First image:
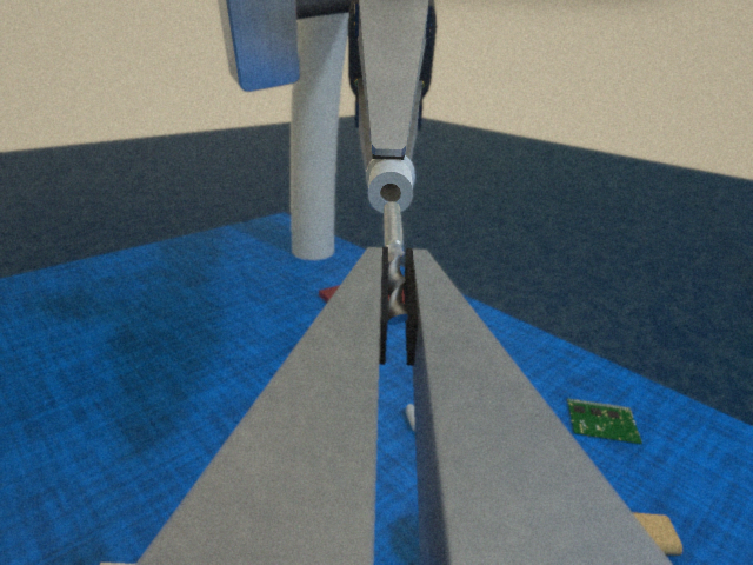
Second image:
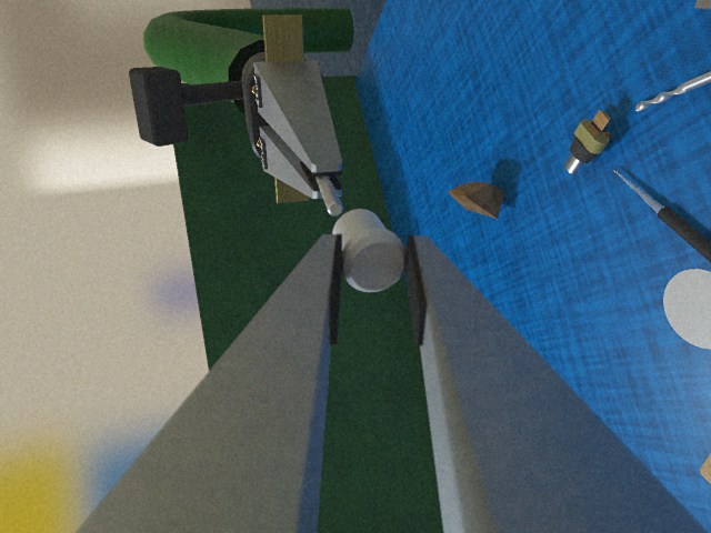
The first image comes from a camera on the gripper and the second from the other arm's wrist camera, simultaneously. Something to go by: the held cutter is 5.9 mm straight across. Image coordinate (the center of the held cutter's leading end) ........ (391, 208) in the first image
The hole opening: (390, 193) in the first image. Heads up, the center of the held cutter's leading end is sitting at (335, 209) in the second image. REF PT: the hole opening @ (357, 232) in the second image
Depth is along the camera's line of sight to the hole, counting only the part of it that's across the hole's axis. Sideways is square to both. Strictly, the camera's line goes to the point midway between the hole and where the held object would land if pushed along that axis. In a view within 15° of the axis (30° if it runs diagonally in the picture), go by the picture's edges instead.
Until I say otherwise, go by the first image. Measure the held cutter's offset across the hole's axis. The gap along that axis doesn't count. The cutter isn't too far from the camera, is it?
No, it isn't.

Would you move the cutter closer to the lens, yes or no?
No

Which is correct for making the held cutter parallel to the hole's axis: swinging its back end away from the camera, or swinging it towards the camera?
towards

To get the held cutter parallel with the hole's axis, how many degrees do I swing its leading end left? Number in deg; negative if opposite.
-1
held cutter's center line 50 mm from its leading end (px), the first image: (396, 292)
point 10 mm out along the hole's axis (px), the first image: (390, 203)
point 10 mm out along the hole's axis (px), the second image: (350, 220)
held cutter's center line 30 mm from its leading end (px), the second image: (324, 183)
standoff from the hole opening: 21.7 mm
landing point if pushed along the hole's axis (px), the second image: (349, 234)
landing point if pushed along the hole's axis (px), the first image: (391, 186)
